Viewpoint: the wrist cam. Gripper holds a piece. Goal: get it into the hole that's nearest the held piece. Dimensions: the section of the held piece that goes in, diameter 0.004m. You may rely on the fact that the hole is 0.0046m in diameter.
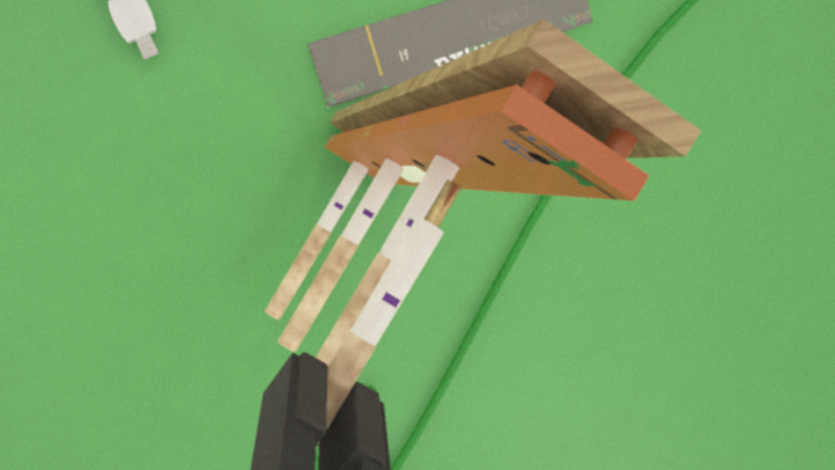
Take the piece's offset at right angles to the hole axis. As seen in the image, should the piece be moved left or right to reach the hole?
Right
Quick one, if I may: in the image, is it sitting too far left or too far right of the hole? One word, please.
left
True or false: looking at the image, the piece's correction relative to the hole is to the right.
True
